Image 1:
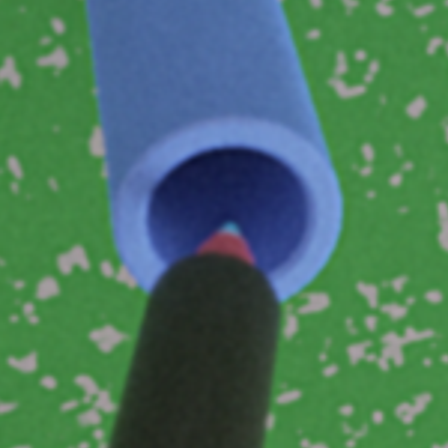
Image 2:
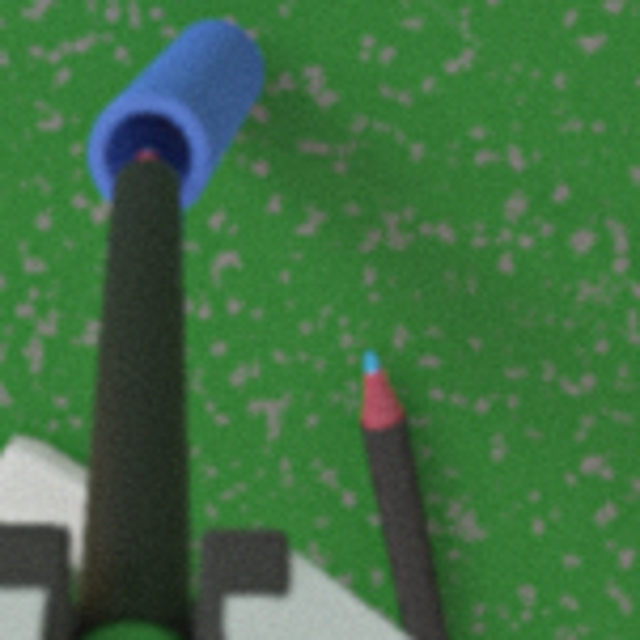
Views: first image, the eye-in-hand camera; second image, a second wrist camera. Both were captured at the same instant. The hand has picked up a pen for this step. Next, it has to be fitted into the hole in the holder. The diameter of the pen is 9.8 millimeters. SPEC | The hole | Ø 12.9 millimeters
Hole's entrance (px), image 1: (228, 221)
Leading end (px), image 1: (230, 229)
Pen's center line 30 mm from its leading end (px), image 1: (192, 420)
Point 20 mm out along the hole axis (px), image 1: (259, 362)
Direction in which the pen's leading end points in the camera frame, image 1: [0.00, -0.37, 0.93]
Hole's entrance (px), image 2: (148, 158)
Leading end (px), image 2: (147, 154)
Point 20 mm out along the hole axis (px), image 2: (119, 196)
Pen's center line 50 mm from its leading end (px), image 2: (143, 314)
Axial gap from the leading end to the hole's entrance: 0.3 mm
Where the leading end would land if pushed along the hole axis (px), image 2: (148, 153)
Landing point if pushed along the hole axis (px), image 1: (230, 228)
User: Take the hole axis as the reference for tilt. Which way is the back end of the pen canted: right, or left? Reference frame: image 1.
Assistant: It's canted left.
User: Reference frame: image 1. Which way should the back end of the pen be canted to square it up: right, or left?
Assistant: It should be canted right.
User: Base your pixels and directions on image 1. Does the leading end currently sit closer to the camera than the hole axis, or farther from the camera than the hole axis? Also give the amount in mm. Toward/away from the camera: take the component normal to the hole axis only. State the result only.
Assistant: Farther, 0.7 mm
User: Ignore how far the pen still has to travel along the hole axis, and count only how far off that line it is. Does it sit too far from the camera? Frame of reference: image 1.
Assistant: Yes.
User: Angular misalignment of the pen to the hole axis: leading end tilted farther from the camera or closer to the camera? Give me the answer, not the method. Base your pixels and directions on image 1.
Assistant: Farther
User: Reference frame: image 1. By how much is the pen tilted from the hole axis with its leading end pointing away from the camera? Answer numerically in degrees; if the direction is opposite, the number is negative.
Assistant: 7.6
